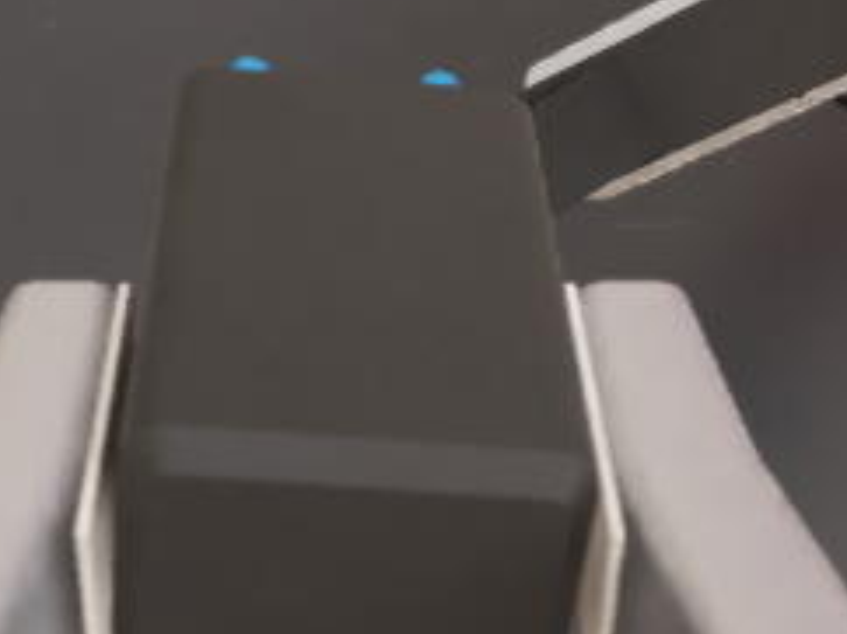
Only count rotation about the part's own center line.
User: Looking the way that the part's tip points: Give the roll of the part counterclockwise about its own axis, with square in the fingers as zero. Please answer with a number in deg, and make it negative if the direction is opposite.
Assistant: -5

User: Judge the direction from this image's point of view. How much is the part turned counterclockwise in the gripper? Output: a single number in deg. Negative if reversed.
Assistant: -5

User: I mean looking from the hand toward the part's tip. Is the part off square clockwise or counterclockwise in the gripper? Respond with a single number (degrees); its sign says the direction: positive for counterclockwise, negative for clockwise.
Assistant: -5
